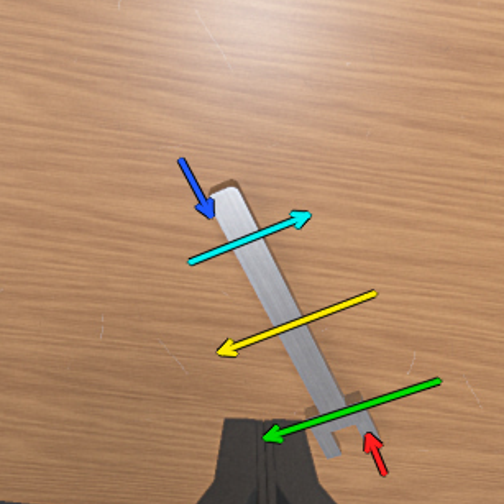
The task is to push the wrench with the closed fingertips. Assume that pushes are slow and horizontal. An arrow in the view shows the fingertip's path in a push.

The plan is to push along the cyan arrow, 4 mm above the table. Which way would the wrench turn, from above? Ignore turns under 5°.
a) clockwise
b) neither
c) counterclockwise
a

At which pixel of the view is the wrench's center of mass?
(300, 343)
